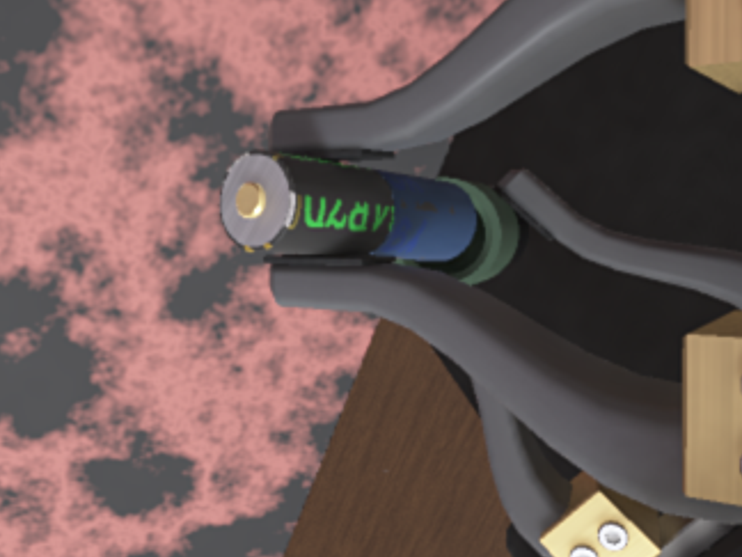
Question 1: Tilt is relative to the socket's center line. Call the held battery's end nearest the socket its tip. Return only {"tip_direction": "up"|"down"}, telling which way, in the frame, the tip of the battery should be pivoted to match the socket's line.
{"tip_direction": "up"}
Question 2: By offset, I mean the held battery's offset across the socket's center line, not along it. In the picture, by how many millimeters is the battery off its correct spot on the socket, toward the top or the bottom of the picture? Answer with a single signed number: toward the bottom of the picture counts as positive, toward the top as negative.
-3.2 mm
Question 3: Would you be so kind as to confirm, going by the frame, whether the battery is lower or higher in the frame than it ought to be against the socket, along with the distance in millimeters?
Higher, 3.2 mm
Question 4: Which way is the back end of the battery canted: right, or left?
It's canted left.
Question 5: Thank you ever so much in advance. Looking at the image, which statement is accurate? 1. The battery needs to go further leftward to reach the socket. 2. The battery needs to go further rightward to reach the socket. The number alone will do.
1
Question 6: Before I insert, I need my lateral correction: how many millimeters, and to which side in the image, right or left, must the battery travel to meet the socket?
6.4 mm, left
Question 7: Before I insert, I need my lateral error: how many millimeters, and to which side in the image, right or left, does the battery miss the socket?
6.4 mm, right
